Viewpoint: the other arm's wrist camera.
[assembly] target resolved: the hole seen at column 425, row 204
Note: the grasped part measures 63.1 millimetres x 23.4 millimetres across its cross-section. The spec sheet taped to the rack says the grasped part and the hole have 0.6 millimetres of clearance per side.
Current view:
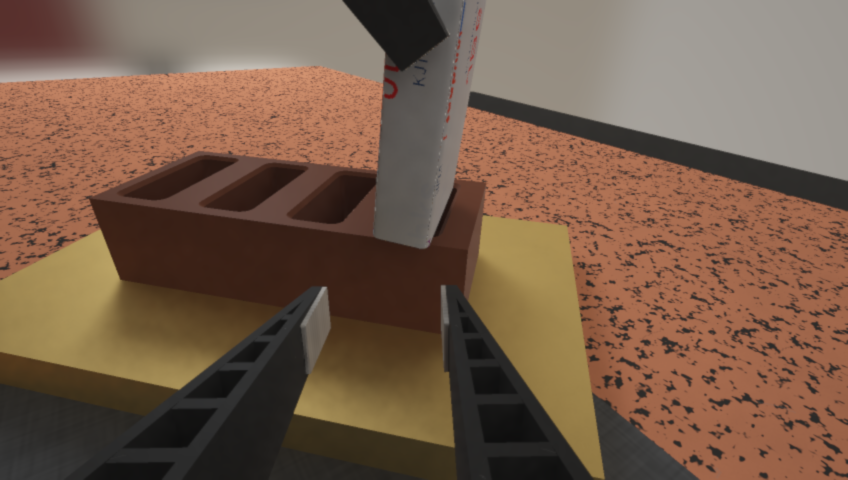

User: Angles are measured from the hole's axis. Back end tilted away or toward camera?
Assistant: toward
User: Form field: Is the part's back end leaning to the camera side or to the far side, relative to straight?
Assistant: The back end leans 4° to the camera side.
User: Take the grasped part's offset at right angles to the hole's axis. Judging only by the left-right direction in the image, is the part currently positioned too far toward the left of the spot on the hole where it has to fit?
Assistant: Yes
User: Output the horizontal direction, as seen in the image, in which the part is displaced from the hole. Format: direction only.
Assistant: left
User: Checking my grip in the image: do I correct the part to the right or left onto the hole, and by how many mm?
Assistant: Right, 3.6 mm
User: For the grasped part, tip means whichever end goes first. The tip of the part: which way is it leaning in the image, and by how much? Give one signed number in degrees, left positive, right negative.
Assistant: 5°
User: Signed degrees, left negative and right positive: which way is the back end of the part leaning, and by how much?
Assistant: +5°
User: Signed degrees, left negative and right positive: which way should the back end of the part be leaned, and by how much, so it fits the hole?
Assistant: -5°
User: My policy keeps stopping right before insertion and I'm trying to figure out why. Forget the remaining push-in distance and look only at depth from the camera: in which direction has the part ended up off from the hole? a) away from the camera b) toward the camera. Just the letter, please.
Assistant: b
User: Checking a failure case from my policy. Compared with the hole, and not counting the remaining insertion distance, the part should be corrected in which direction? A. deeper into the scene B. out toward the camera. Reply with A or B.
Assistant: A
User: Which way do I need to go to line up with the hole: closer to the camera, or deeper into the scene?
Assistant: Deeper into the scene.
